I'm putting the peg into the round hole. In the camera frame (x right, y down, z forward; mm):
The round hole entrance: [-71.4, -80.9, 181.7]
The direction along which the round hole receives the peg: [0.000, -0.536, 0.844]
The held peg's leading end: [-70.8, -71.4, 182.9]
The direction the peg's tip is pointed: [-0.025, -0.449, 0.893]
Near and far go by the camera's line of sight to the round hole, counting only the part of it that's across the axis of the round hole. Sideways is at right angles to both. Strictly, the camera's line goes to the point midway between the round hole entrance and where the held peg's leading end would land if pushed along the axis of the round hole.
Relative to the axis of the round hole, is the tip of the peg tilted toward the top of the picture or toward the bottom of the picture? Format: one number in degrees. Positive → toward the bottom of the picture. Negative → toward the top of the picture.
5
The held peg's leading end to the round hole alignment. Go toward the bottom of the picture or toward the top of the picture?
Up
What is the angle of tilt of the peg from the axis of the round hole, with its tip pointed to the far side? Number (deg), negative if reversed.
4
